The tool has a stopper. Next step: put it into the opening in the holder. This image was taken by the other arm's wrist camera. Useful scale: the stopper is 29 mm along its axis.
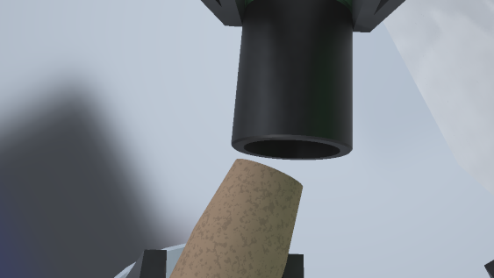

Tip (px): (269, 174)
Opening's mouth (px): (292, 149)
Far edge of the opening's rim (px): (290, 158)
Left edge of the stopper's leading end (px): (235, 161)
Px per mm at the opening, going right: 5.0
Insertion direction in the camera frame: [0.03, -0.92, 0.39]
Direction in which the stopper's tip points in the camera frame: [0.34, -0.83, 0.44]
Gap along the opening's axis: 5 mm
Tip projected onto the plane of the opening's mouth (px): (270, 151)
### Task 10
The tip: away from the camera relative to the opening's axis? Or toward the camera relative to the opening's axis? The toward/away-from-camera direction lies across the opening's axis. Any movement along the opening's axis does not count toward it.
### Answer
Away
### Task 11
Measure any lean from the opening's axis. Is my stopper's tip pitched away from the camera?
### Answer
Yes.
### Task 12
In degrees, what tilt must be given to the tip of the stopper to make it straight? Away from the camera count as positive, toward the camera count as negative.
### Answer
-3°
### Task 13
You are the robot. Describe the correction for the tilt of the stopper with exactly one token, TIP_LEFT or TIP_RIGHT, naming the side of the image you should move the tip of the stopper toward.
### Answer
TIP_LEFT
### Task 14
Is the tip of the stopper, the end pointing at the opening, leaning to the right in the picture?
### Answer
Yes
